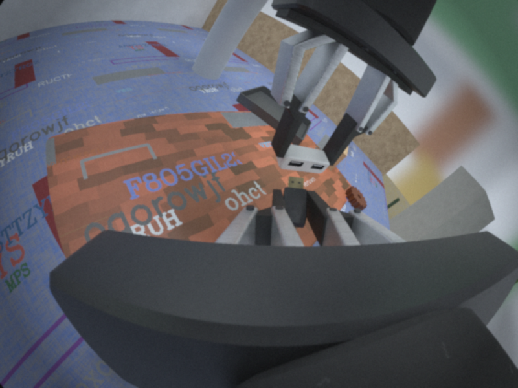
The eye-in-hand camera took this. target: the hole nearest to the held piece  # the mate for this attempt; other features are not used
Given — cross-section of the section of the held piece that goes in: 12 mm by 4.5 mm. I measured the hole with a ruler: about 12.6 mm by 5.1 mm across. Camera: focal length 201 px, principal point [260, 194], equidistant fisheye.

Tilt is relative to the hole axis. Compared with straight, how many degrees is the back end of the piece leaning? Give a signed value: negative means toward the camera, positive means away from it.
-10°
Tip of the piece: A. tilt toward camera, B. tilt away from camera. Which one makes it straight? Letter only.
A
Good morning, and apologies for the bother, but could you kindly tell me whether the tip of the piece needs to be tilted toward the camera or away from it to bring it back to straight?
Toward
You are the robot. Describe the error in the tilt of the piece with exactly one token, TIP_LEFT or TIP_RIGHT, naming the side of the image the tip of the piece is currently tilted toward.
TIP_RIGHT
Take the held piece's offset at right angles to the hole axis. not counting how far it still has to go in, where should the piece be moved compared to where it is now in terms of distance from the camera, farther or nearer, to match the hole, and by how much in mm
farther, 5.2 mm
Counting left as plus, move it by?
-4.0 mm
